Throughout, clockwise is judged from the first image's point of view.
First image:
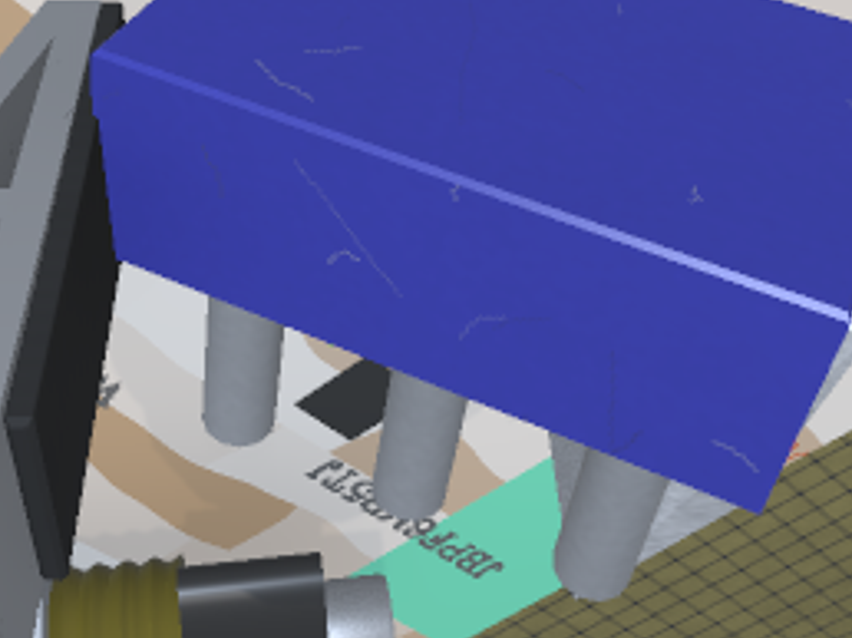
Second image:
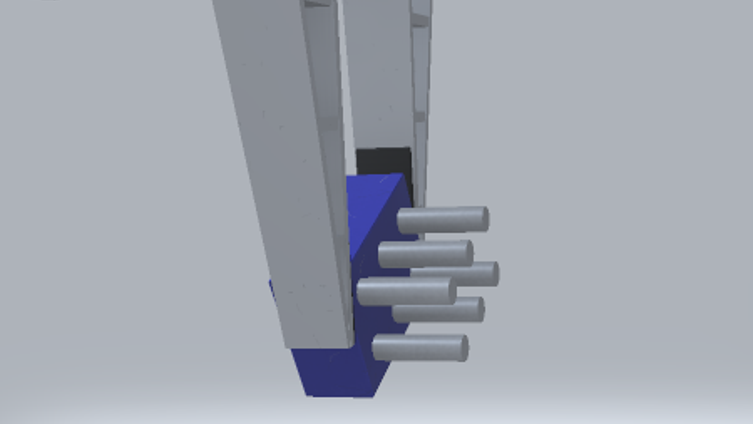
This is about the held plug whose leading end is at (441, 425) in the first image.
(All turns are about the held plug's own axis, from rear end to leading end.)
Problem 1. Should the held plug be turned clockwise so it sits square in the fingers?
no
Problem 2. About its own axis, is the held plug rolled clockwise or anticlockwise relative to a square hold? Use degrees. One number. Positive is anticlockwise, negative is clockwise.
-24
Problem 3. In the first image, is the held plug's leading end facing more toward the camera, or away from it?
away
